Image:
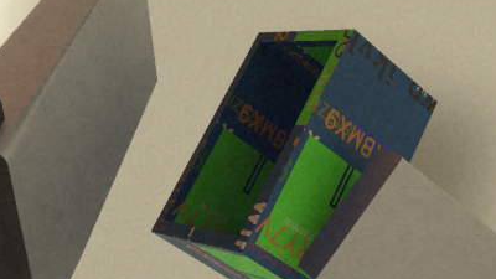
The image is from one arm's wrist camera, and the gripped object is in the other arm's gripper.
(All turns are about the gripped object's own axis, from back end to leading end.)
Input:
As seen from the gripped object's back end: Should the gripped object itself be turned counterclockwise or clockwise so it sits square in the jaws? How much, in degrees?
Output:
counterclockwise, 17 deg
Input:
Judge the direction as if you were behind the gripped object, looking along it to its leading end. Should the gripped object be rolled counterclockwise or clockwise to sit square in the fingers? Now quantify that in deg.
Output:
counterclockwise, 17 deg
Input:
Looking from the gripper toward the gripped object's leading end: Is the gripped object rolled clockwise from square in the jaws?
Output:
yes
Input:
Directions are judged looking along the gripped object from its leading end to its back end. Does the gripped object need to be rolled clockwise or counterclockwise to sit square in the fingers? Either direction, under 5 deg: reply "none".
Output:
clockwise
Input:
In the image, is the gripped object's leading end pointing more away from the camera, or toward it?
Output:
toward
